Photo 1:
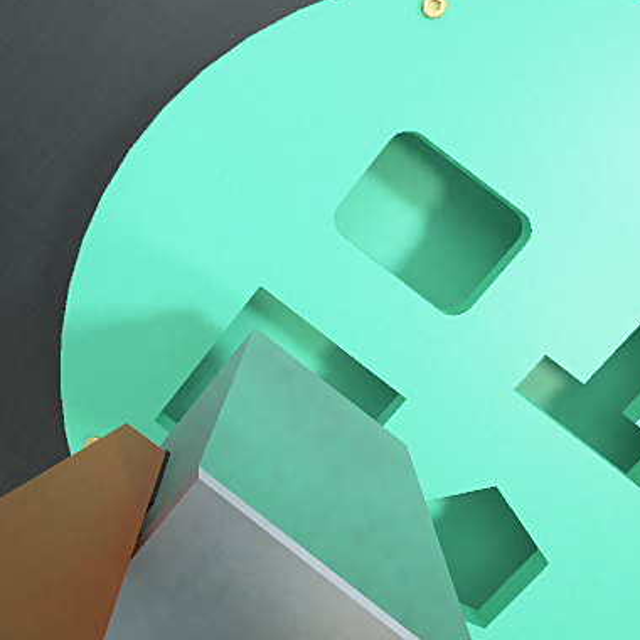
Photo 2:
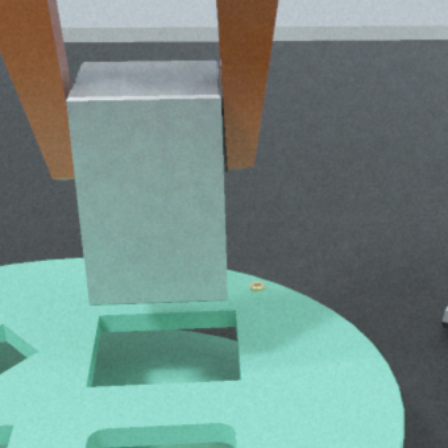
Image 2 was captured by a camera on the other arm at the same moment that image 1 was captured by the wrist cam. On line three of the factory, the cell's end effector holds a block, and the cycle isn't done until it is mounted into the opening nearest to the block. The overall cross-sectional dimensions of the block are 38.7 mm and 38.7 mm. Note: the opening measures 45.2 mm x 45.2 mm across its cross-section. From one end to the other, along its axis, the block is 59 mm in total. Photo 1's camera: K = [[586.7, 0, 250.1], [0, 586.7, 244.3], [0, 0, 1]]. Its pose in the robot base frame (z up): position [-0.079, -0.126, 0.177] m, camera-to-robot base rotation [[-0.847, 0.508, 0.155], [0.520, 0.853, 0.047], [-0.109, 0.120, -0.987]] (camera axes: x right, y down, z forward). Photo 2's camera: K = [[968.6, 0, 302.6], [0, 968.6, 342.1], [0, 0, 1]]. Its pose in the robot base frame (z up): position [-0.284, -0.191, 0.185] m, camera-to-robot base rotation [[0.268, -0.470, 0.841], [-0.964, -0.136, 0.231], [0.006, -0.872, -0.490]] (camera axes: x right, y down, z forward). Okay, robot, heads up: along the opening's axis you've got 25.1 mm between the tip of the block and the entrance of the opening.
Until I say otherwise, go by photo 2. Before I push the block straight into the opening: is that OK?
Yes. It's lined up and straight, so push it straight in.

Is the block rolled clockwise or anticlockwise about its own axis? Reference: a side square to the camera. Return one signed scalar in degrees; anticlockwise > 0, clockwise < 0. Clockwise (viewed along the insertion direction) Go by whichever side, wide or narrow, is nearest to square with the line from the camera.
-3
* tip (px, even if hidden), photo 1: (272, 453)
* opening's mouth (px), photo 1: (277, 410)
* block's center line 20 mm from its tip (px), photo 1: (263, 507)
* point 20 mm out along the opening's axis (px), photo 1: (271, 446)
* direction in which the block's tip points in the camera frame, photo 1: [0.11, -0.12, 0.99]
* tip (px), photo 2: (161, 274)
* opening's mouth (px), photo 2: (166, 345)
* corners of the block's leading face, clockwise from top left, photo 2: (102, 251), (222, 247), (225, 300), (92, 305)
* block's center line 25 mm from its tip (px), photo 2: (155, 195)
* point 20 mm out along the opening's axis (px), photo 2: (162, 288)
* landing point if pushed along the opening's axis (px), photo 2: (166, 347)
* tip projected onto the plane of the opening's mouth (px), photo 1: (279, 406)

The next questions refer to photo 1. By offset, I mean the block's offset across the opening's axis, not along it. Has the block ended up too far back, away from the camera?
No

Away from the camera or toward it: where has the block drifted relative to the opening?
Toward it
